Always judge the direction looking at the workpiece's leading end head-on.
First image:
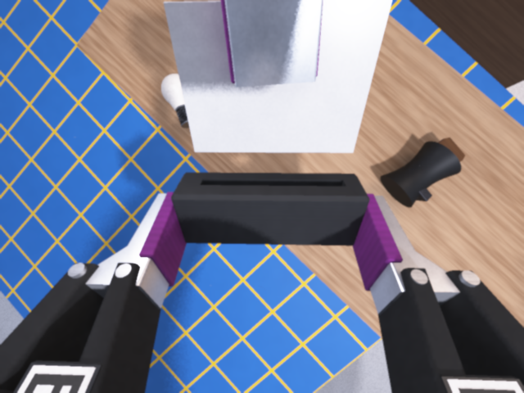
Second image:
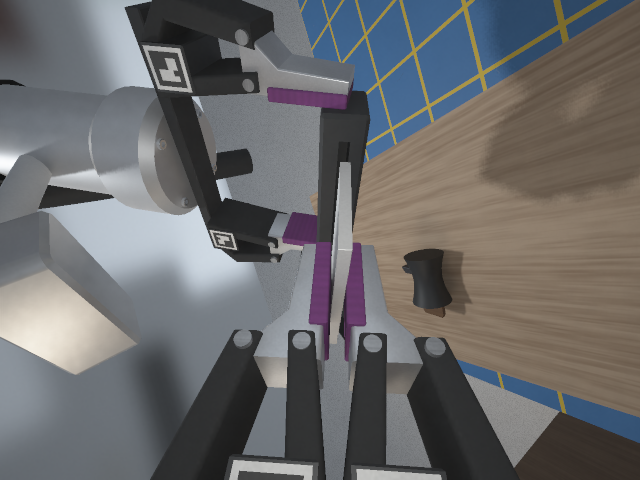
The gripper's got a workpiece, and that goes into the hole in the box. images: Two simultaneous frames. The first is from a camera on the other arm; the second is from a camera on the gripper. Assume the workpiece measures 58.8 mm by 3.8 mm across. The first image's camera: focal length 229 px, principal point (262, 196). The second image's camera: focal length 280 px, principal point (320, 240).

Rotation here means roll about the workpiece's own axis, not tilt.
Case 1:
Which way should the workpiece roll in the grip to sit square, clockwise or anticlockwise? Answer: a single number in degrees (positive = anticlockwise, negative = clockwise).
-4
